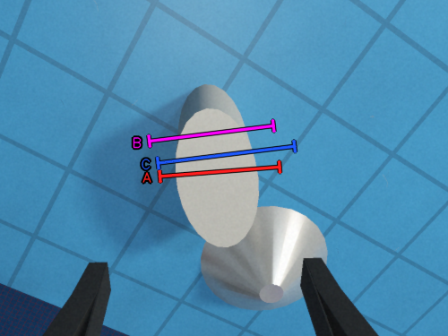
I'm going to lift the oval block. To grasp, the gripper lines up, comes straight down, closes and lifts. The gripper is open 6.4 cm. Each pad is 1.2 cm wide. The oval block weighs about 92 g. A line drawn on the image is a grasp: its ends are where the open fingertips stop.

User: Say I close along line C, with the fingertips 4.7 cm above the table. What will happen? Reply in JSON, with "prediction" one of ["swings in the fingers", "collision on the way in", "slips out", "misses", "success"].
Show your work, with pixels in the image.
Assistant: Open fingertips: (158, 163) and (294, 146)
Way in: clear.
Between the pads: nothing. They close 0.3 cm short of it.
Answer: {"prediction": "misses"}
